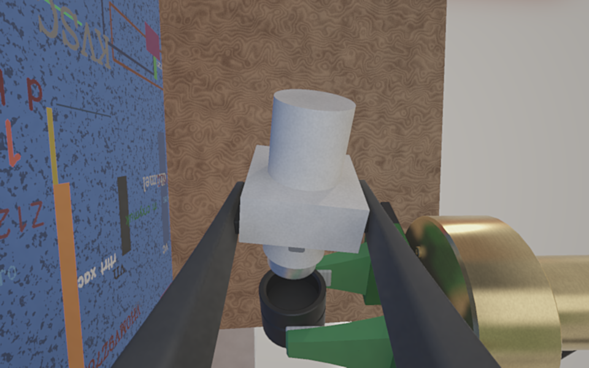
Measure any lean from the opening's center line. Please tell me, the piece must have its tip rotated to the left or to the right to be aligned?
To the right.

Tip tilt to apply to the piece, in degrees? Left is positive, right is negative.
-8°

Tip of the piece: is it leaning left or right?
Left.

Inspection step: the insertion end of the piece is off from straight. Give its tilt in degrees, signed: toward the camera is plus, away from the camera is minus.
2°

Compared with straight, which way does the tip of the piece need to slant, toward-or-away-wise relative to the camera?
Away from the camera

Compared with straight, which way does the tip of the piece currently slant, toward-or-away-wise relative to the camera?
Toward the camera

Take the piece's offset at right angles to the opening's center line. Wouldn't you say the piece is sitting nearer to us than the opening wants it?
No
